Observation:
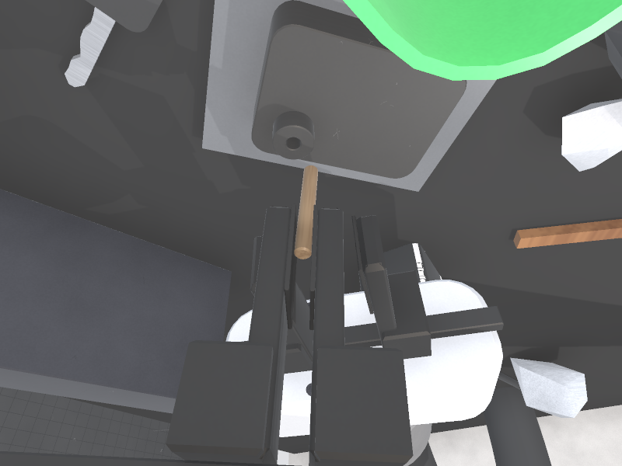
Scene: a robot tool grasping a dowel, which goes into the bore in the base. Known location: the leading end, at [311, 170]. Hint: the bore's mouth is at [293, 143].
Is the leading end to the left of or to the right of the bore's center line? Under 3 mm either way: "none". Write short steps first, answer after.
Leading end at [311, 170], bore at [293, 143]
Gap along the axis ≈ 6.8 mm
Pushed straight in, it lands at [310, 156]
Its miss has a component of 17.3 px to the right
Scale that way ≈ 3.01 px/mm
Offset = 17.3 / 3.01 = 5.7 mm
So: right
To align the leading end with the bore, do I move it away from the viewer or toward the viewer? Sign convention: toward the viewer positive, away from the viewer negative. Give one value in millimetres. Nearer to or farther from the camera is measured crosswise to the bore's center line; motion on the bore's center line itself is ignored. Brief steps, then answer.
Leading end at [311, 170], bore at [293, 143]
Gap along the axis ≈ 6.8 mm
Pushed straight in, it lands at [310, 156]
Its miss has a component of 12.8 px away from the viewer
Scale that way ≈ 2.38 px/mm
Offset = 12.8 / 2.38 = 5.4 mm
So: 5.4
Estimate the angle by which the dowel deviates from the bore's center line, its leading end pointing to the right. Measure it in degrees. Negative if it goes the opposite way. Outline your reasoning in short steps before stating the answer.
Leading end at [311, 170]
30 mm back along its center line: [304, 235]
If it were straight, that would be at [312, 243]
The difference has a component of 8.6 px to the left
At about 3.59 px/mm, that's 8.6 / 3.59 = 2.4 mm
Its tail end leans asin(2.4 / 30) = 5° that way, so its leading end points to the right
So: 5
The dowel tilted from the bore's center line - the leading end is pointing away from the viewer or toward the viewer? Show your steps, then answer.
Leading end at [311, 170]
30 mm back along its center line: [304, 235]
If it were straight, that would be at [312, 243]
The difference has a component of 7.4 px toward the viewer
At about 2.21 px/mm, that's 7.4 / 2.21 = 3.3 mm
Its tail end leans asin(3.3 / 30) = 6° that way, so its leading end points away from the viewer
So: away
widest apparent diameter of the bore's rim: 15 px
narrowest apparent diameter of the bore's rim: 12 px
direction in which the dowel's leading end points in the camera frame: [0.07, -0.72, 0.69]
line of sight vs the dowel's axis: 36 deg
